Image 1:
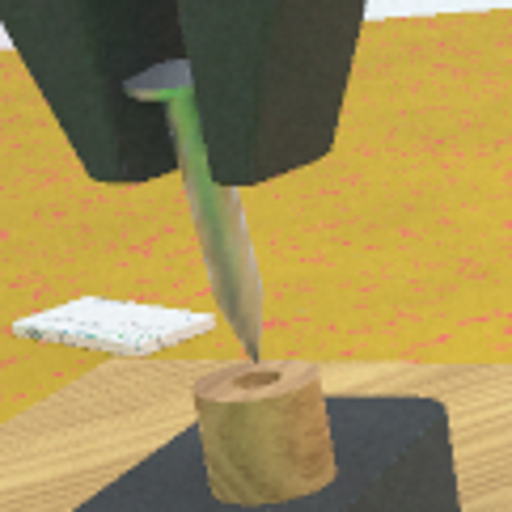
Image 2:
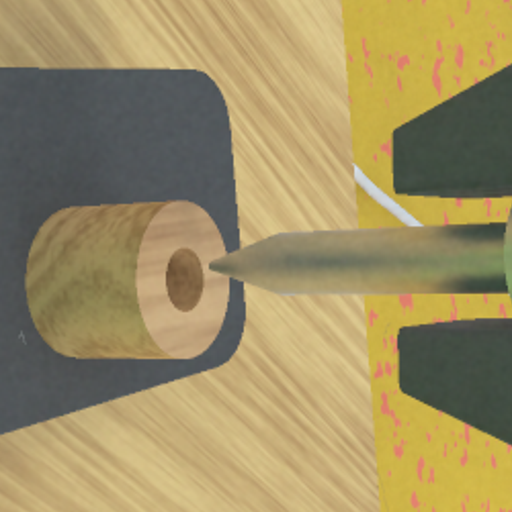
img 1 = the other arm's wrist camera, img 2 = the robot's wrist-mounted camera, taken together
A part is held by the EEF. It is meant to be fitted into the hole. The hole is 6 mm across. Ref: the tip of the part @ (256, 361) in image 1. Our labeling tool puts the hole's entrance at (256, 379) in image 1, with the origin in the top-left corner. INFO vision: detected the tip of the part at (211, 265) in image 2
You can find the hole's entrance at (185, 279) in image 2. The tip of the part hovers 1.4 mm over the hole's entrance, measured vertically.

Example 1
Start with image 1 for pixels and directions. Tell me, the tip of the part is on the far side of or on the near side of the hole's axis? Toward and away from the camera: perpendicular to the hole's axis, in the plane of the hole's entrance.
Far side
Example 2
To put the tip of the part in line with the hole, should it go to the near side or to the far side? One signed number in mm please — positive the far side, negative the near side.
-3
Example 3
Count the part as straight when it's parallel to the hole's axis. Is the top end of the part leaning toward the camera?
Yes
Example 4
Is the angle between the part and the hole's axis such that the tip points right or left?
Right
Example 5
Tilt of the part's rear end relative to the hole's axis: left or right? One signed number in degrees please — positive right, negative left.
-4
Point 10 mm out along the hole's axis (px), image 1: (241, 298)
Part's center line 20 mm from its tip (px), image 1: (215, 204)
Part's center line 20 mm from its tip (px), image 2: (389, 260)
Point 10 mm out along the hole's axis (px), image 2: (276, 277)
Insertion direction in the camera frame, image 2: [-0.83, 0.03, 0.55]
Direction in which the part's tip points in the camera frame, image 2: [-0.76, 0.02, 0.65]
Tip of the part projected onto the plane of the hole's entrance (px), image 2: (199, 266)
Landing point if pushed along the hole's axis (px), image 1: (258, 372)
